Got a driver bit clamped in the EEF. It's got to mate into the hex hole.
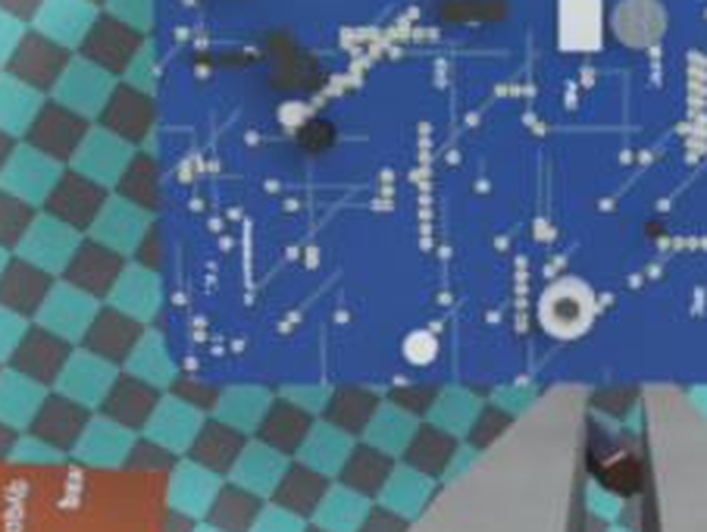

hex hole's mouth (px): (566,311)
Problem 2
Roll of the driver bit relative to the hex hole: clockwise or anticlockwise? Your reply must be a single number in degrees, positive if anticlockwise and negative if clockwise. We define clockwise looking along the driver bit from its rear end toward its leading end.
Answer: 0
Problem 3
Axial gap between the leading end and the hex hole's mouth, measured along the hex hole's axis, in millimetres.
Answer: Hard to tell when looking along the axis: roughly 41 to 68 mm. A look from the side would settle it.
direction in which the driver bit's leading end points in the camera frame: [-0.14, 0.01, 0.99]
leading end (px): (554,397)
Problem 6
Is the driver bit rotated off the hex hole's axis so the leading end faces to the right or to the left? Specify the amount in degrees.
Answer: left, 8 deg
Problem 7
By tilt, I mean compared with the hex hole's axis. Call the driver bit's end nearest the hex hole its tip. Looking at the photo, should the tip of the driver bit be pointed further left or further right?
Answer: It should be pointed further right.
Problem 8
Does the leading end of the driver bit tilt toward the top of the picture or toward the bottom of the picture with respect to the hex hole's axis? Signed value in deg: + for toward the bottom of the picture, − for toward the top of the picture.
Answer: 7
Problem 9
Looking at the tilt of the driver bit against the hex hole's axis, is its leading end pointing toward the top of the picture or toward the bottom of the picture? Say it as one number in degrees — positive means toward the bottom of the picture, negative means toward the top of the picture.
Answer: 7
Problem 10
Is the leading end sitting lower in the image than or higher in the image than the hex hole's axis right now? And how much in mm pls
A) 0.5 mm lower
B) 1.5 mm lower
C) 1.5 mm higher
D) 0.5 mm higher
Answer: C
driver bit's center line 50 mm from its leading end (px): (617,468)
